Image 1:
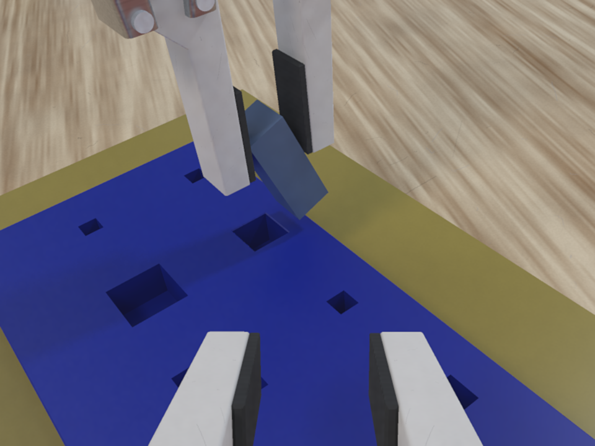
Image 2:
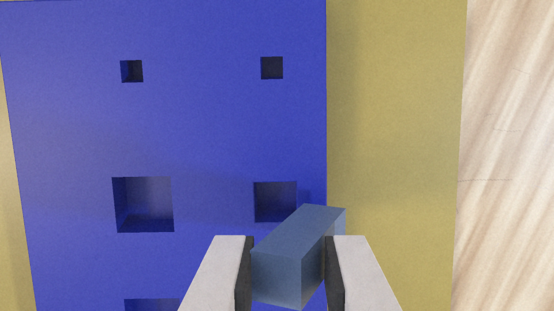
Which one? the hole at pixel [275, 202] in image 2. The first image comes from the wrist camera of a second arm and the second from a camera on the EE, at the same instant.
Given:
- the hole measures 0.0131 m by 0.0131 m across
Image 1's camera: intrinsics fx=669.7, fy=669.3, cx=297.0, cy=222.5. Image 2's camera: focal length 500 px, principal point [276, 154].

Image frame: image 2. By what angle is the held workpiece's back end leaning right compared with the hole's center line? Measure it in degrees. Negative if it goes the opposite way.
-22
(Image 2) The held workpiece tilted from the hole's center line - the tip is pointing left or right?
Right
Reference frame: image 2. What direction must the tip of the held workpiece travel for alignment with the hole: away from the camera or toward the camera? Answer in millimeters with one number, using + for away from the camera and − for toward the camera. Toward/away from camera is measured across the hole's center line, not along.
-5.2
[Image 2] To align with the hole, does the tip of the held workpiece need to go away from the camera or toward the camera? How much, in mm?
Toward, 5.2 mm
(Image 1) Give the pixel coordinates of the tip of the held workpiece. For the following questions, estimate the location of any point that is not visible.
[302, 196]
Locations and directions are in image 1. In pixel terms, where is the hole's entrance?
[260, 231]
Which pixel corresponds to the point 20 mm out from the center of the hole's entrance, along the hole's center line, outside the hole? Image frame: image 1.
[251, 181]
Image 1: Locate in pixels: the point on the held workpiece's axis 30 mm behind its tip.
[262, 137]
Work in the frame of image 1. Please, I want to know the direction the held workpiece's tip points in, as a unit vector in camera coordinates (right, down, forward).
[0.38, 0.53, 0.76]
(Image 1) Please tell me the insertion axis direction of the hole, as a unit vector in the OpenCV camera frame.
[0.09, 0.76, 0.65]
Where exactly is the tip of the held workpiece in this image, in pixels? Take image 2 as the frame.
[324, 226]
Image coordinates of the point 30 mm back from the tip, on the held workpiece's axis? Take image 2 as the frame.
[285, 269]
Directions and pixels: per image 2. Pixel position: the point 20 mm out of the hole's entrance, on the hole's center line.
[273, 225]
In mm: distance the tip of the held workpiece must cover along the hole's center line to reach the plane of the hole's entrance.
8.9 mm
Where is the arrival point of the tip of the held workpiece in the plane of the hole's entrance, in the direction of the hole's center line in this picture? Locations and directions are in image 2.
[322, 215]
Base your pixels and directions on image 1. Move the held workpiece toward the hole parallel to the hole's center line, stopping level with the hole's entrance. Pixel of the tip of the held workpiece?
[304, 217]
